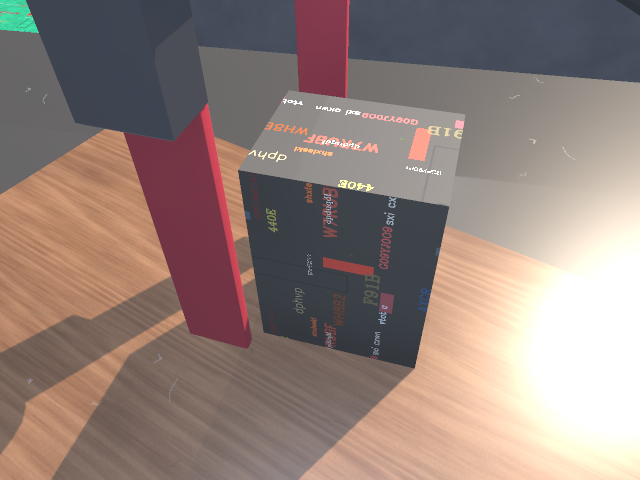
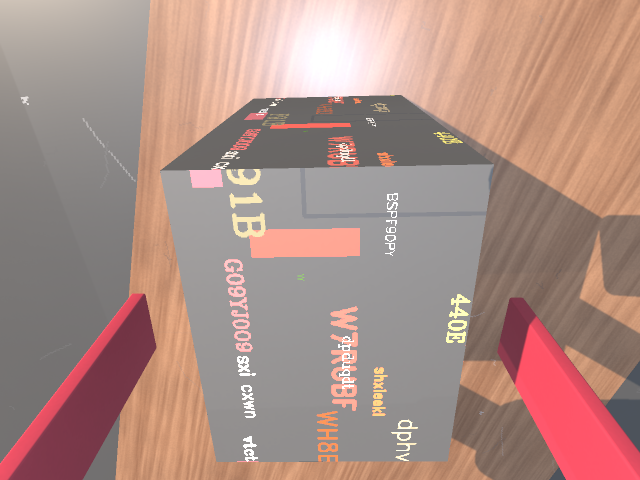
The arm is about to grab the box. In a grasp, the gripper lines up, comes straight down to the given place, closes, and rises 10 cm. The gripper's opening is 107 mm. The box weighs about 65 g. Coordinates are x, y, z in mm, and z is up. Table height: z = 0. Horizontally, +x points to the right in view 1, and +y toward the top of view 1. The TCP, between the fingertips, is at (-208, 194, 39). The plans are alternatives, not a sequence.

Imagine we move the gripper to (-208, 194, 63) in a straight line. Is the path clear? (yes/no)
yes

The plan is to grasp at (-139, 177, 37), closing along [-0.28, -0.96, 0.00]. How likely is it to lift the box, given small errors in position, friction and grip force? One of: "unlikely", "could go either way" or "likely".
unlikely

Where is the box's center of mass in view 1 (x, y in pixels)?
(354, 234)
